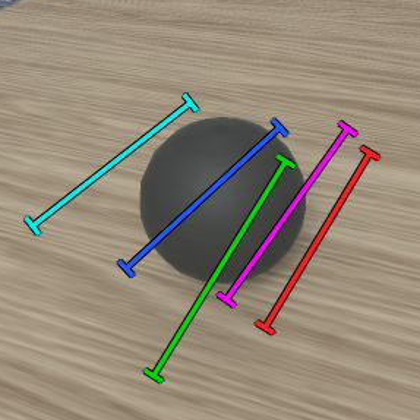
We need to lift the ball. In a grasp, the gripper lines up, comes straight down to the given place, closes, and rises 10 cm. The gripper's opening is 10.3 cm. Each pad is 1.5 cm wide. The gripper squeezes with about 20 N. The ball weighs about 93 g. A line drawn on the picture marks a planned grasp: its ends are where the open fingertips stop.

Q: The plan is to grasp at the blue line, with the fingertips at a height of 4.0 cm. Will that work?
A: Yes.
